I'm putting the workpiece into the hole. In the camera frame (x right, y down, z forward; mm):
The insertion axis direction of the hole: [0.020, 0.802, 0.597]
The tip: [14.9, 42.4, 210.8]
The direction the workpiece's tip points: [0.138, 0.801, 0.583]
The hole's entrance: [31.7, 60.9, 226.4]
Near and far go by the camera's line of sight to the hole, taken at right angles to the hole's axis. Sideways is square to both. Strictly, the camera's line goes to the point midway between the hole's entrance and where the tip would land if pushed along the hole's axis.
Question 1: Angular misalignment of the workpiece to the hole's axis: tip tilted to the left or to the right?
right

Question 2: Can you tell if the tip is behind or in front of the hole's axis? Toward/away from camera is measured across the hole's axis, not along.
in front

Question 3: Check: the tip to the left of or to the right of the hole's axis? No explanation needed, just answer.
left
